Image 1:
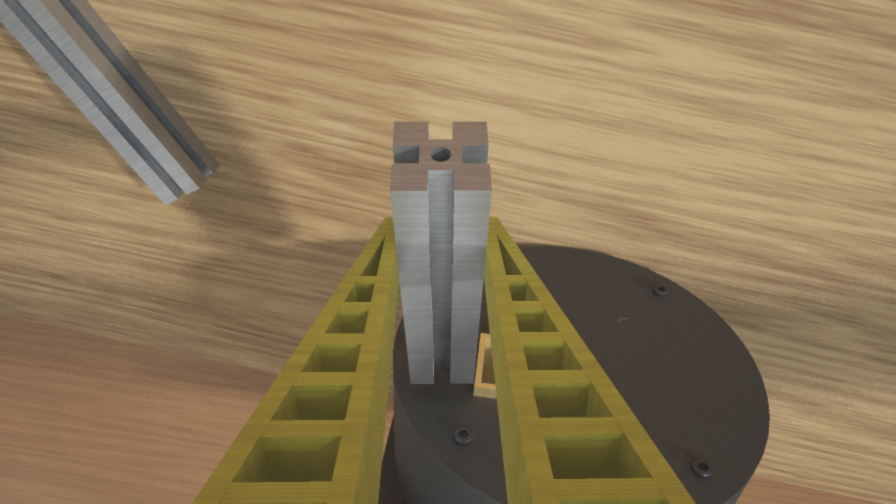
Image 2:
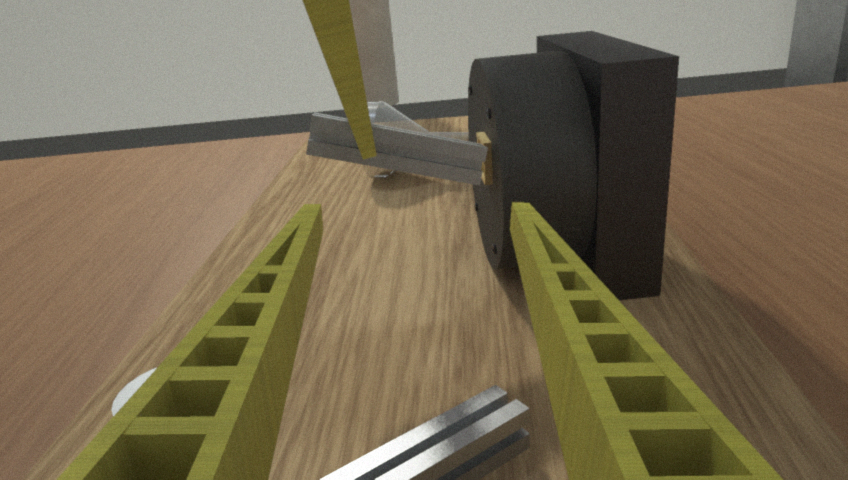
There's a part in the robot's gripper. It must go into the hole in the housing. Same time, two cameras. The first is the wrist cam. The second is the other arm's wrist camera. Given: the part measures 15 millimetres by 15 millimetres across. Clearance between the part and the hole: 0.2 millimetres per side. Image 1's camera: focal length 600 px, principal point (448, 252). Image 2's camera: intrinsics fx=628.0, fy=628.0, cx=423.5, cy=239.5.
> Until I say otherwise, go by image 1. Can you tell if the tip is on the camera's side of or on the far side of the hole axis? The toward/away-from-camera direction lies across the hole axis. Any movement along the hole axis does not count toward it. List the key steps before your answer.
Image 1: tip at (442, 355), hole at (514, 363)
Image 2: tip at (480, 164), hole at (480, 158)
Let g be the gap along the axis, d the offset away from image 1's camera, and s the offset to the right in image 1
s ≈ -18.0 mm
In image 1 it looks -1.3 mm out along the axis: 0.68 g + 0.73 d + 0.06 s = -1.3
In image 2 it looks 0.4 mm out along the axis: 0.99 g + 0.04 d + 0.13 s = 0.4
Solving: g = 2.9 mm, d = -3.0 mm
Final answer: Camera's side
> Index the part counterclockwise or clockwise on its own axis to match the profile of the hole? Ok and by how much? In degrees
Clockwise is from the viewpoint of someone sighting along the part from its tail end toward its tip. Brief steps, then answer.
Across its tip, its midline runs from (411, 355) to (472, 355)
Matched to the hole, that would run from (411, 351) to (472, 359)
So it's rolled about 8° counterclockwise
Final answer: Clockwise, 8°
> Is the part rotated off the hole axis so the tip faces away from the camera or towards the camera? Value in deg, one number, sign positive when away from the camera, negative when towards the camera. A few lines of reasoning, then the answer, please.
If it were straight, the part would be seen about 43° from end-on
It's seen about 27° from end-on
Its tail end leans 43 - 27 = 16° towards the camera, so its tip points away from the camera
Final answer: 16
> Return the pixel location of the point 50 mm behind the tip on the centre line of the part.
(441, 228)
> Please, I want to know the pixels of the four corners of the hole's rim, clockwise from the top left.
(486, 337), (544, 344), (544, 390), (481, 382)
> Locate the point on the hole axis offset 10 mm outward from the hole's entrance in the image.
(518, 334)
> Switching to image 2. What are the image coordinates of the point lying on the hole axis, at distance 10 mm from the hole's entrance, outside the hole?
(457, 160)
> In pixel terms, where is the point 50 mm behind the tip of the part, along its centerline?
(357, 141)
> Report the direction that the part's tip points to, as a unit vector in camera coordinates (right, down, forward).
[0.98, 0.16, 0.15]
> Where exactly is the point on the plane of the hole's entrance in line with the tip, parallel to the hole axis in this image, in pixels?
(487, 163)
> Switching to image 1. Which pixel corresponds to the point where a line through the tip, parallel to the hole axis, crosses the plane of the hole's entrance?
(441, 363)
